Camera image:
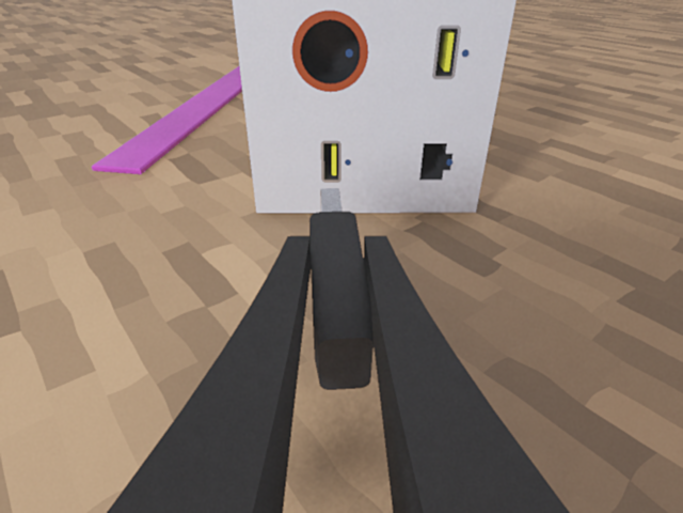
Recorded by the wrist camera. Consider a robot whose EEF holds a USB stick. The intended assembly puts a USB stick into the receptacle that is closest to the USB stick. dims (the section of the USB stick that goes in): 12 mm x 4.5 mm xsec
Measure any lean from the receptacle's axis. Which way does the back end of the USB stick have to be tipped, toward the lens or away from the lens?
Toward the lens
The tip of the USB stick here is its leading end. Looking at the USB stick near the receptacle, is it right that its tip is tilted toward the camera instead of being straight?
Yes
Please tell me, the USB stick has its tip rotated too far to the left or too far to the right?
Too far to the left.
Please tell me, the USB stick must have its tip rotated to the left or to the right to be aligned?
To the right.
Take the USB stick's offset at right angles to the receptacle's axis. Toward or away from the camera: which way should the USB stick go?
Away from the camera
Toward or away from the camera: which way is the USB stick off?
Toward the camera
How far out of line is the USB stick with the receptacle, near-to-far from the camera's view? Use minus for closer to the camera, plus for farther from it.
-3.3 mm
